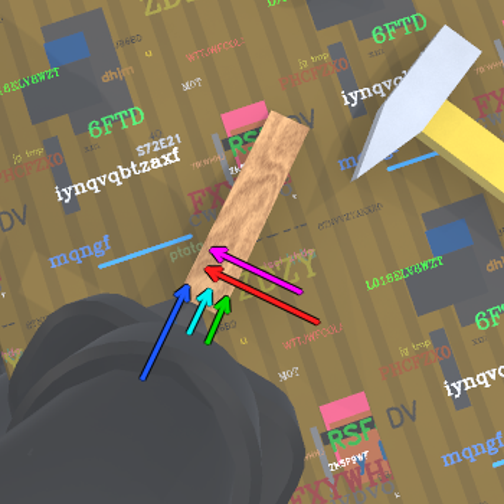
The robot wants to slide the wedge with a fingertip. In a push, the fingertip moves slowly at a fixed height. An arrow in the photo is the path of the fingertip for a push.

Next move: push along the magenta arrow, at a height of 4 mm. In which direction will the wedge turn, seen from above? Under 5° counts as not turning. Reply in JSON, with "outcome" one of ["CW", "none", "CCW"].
{"outcome": "CW"}

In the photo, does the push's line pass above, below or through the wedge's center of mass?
Below it

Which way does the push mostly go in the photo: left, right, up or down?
left

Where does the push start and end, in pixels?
From (300, 292) to (212, 250)
